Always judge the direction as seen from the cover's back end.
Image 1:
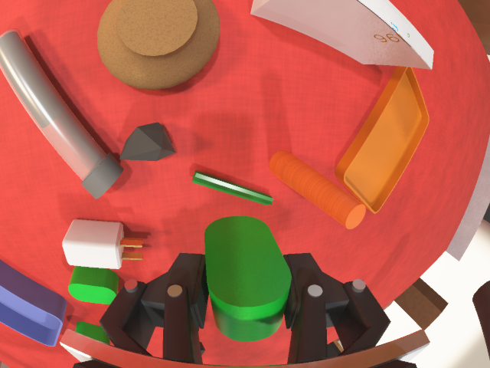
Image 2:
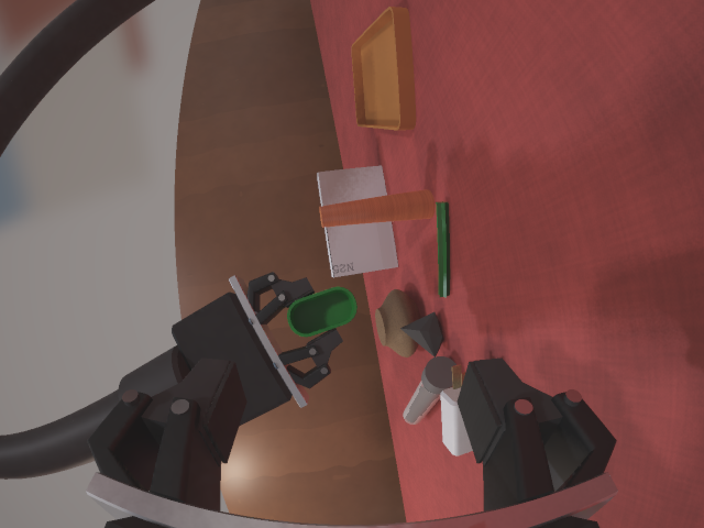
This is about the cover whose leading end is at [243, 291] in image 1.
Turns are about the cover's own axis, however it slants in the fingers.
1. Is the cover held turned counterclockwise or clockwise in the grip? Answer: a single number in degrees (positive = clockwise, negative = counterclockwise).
-11

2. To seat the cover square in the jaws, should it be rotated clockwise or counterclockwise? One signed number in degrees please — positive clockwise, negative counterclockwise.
11
